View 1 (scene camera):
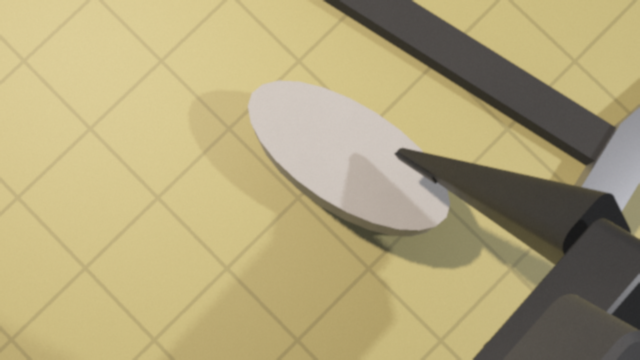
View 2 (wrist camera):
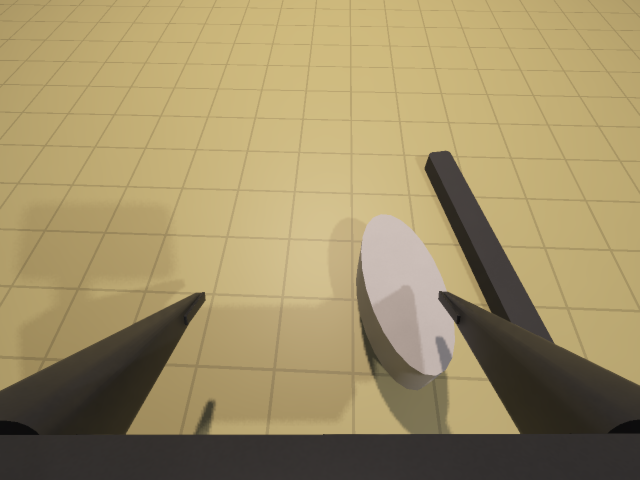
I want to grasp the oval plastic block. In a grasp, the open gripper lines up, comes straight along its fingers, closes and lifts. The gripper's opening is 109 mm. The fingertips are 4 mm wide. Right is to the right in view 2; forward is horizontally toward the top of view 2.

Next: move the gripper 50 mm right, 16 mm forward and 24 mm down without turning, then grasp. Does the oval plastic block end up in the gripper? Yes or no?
Yes

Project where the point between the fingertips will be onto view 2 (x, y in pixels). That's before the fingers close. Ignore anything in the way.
(413, 286)

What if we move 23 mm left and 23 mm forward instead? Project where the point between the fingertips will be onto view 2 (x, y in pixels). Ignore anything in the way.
(277, 253)

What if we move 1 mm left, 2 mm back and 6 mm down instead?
(318, 304)
